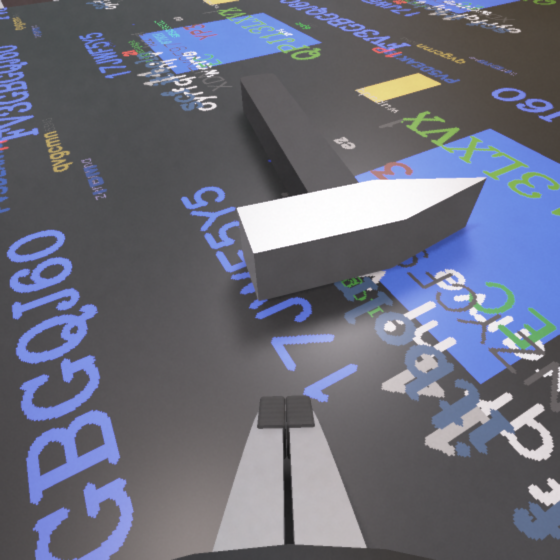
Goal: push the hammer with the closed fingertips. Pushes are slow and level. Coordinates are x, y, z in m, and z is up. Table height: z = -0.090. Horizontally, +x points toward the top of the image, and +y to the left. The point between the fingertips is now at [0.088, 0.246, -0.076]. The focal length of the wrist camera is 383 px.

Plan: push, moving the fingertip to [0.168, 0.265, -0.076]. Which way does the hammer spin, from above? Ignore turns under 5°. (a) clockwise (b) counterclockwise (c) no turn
a

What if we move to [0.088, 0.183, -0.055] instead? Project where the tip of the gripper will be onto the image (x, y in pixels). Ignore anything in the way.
[542, 376]

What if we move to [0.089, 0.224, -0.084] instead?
[360, 420]

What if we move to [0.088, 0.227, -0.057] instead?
[361, 380]

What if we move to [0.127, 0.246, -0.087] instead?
[284, 323]
